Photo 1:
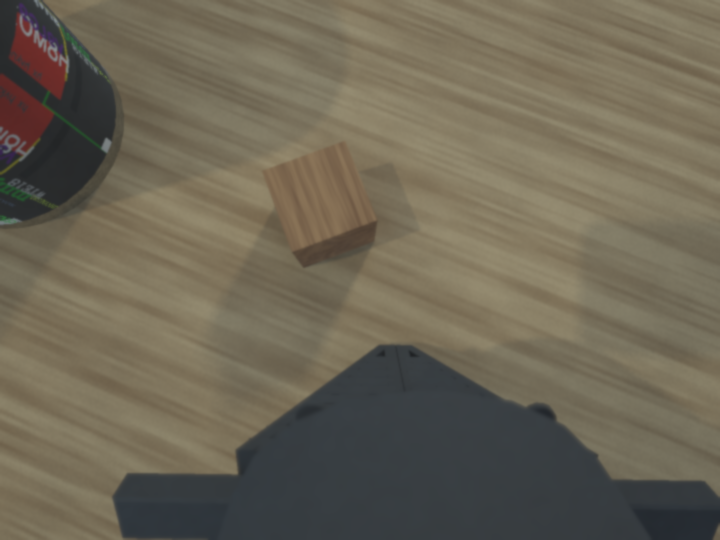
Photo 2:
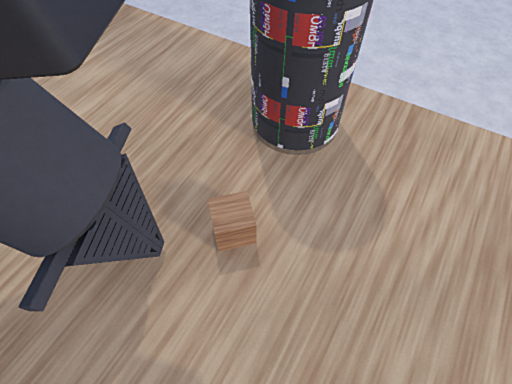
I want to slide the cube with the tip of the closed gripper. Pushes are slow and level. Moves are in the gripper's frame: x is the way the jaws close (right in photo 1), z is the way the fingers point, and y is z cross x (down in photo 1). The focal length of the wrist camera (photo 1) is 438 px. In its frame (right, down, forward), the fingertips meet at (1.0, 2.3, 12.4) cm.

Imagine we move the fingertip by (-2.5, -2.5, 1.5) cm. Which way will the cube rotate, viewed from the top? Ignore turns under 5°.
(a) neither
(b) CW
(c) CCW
b

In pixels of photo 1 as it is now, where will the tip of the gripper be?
(311, 249)

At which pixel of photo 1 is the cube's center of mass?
(322, 209)

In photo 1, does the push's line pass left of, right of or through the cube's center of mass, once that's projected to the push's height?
Left of it
